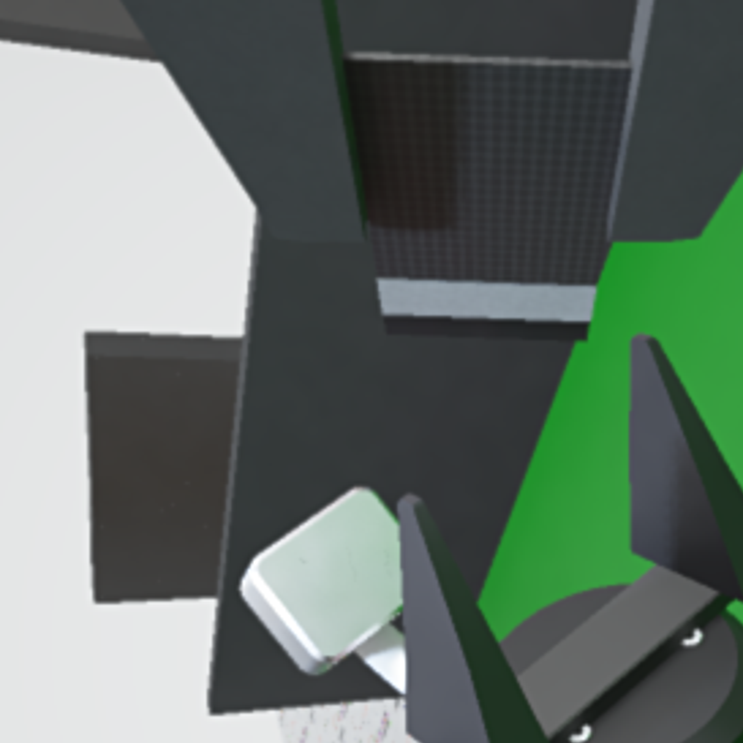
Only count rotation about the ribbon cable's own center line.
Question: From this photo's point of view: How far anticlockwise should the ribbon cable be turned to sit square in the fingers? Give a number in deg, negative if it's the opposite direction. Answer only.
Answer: 2

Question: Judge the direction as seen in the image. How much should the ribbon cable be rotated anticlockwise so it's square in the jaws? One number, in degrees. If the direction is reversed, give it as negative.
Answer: 2

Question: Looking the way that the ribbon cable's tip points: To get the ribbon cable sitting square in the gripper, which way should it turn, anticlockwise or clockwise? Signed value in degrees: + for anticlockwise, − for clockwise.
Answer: 2

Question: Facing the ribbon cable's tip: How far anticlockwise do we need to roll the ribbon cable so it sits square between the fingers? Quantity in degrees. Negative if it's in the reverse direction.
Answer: -2
